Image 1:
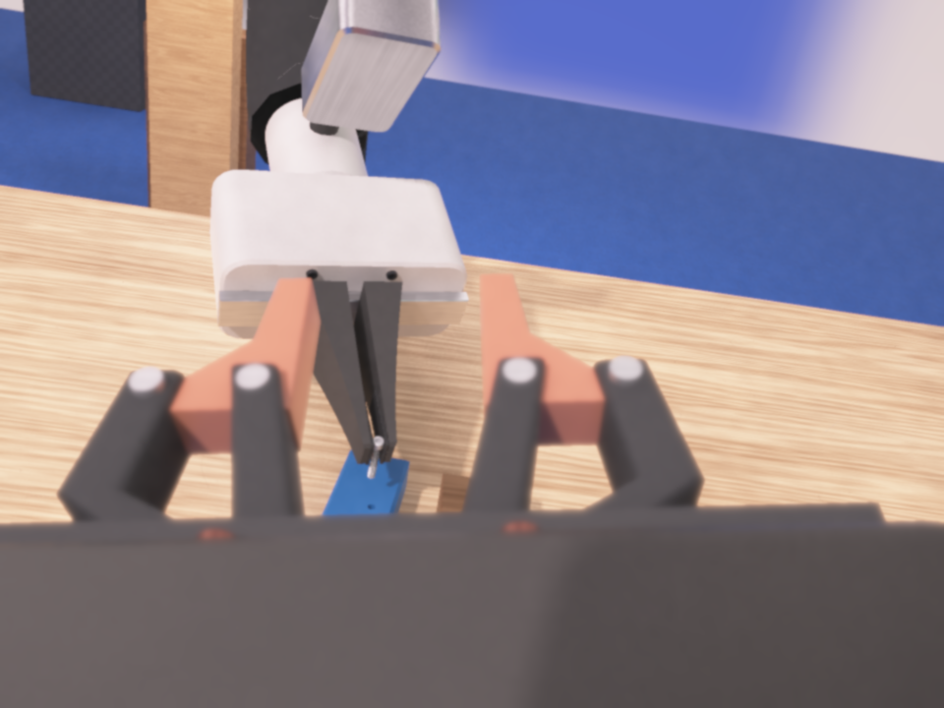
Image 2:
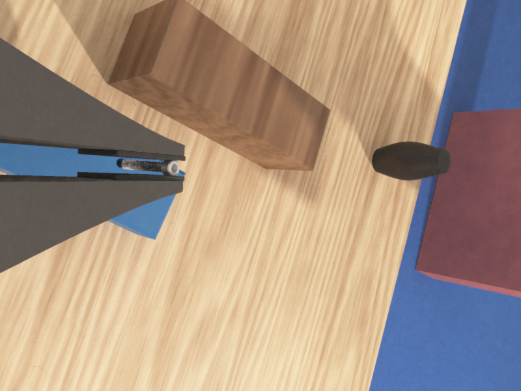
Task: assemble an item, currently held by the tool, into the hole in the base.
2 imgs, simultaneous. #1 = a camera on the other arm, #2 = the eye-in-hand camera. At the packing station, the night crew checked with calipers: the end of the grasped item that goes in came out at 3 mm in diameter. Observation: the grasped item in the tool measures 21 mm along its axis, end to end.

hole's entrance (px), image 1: [371, 506]
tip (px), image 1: [371, 475]
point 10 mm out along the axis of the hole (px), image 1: [374, 486]
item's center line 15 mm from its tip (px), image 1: [376, 450]
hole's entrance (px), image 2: [121, 163]
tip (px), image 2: [125, 164]
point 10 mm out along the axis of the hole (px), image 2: [135, 163]
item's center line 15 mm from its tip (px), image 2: [159, 167]
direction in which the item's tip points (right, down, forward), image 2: [-0.82, -0.09, 0.56]
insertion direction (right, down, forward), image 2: [-0.67, -0.07, 0.74]
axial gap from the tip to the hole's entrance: 12 mm
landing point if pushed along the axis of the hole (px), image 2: [108, 163]
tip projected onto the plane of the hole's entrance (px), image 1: [368, 500]
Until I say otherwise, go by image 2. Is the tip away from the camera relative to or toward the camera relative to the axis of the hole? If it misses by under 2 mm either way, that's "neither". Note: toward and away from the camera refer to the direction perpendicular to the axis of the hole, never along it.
toward
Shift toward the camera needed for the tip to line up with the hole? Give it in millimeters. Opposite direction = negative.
-4
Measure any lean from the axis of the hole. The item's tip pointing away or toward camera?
toward
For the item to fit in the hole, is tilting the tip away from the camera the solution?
Yes
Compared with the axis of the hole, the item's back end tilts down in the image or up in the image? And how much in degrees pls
1° down
